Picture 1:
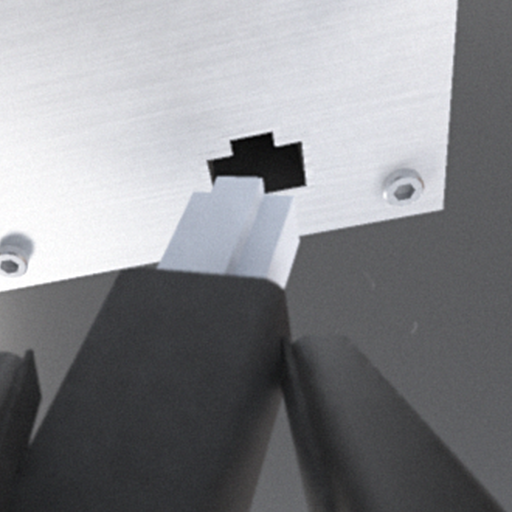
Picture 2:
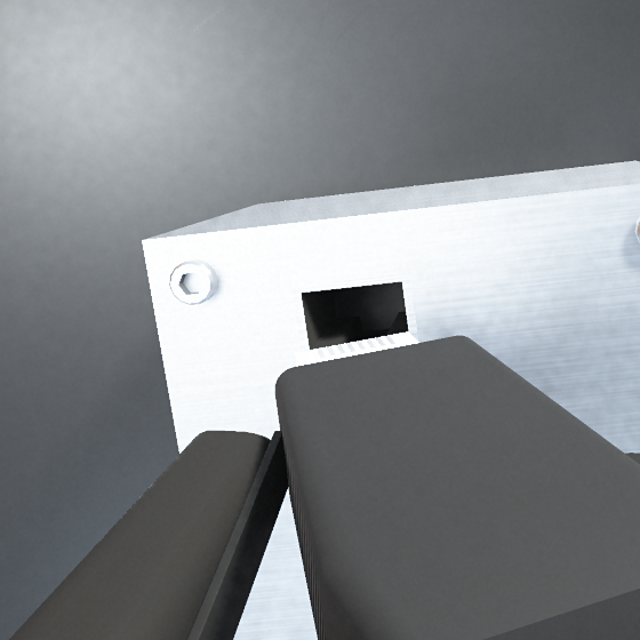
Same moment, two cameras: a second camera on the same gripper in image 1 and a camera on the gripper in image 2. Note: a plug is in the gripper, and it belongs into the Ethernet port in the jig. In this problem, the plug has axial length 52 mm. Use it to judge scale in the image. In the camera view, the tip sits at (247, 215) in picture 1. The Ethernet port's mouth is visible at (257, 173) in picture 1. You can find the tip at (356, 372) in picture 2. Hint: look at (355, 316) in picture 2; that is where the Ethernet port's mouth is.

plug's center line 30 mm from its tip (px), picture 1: (159, 435)
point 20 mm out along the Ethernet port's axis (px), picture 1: (275, 282)
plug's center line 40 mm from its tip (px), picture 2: (478, 571)
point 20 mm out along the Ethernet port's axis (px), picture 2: (314, 369)
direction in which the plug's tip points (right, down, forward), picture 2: [-0.33, -0.09, 0.94]
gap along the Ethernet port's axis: 12 mm
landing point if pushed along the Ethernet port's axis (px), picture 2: (375, 340)
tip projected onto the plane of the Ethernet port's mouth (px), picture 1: (238, 155)
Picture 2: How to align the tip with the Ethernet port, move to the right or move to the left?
left
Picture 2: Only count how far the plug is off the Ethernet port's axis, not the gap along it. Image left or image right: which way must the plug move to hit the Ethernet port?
Image left
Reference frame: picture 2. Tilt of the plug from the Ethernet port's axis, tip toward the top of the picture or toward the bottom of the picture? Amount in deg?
down, 2°
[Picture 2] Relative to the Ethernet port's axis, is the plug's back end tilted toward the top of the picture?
yes
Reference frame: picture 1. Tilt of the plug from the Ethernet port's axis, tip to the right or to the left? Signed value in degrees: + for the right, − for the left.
20
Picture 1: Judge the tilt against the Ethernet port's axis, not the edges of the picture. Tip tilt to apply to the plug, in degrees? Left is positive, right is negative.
+20°
